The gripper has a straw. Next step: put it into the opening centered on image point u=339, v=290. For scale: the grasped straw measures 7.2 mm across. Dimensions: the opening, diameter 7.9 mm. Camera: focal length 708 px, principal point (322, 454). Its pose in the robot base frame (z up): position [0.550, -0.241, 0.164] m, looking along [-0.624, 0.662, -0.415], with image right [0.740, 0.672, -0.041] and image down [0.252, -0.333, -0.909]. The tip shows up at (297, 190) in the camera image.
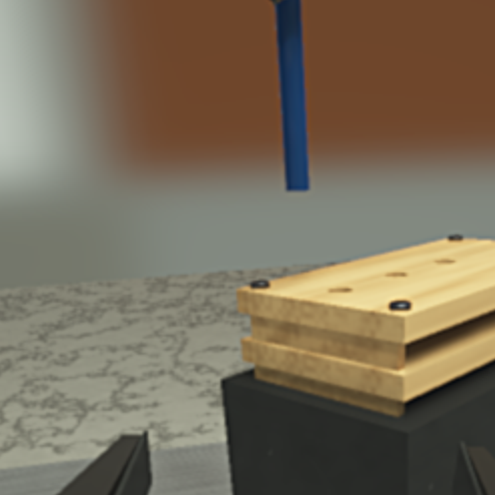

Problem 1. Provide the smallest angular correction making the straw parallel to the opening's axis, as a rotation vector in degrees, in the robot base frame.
[-1, -1, 0]
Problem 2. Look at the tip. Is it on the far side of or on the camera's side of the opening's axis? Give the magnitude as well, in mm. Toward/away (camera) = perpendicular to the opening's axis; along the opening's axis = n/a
Unclear from this view: probably between 8.0 mm to the camera's side and 6.0 mm to the far side. A closer look or another angle would help.
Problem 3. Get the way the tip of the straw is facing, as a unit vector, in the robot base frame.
[-0.02, 0.02, -1.00]
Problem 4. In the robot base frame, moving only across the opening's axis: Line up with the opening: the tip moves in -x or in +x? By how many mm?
+x, 10.9 mm
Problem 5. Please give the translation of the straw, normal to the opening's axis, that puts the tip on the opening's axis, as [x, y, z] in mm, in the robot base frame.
[10.9, 5.3, 0.0]
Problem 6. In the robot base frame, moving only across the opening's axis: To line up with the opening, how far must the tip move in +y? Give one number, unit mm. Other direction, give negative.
5.3
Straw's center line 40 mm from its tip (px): (289, 34)
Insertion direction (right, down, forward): [0.04, 0.91, 0.42]
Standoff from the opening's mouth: 29.4 mm
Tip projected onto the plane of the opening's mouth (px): (302, 289)
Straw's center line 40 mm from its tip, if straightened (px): (289, 35)
